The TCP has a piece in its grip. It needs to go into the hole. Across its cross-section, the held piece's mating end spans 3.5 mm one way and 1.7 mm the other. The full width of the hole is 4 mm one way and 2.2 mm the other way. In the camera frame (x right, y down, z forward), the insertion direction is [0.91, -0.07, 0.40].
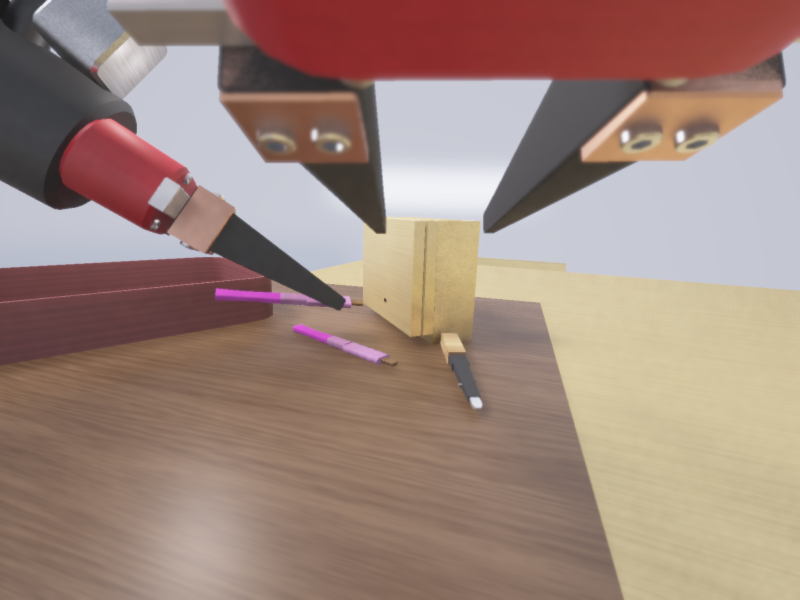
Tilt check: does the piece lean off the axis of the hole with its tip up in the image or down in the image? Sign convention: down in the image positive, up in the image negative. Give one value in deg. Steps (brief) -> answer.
Tip at x=362, y=303
50 mm back along its center line: x=271, y=297
If it were straight, that would be at x=272, y=310
The difference has a component of 12.5 px up in the image
At about 1.89 px/mm, that's 12.5 / 1.89 = 6.6 mm
Its tail end leans asin(6.6 / 50) = 8° that way, so its tip points down in the image
So: 8

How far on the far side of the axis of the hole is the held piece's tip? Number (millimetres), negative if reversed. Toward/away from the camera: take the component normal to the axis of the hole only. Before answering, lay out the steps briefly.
Tip at x=362, y=303, hole at x=385, y=300
Gap along the axis ≈ 16.9 mm
Pushed straight in, it lands at x=389, y=301
Its miss has a component of 3.9 px towards the camera
Scale that way ≈ 0.61 px/mm
Offset = 3.9 / 0.61 = 6.4 mm
So: -6.4

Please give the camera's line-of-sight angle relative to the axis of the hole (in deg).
69°

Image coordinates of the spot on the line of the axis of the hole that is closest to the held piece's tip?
x=359, y=302
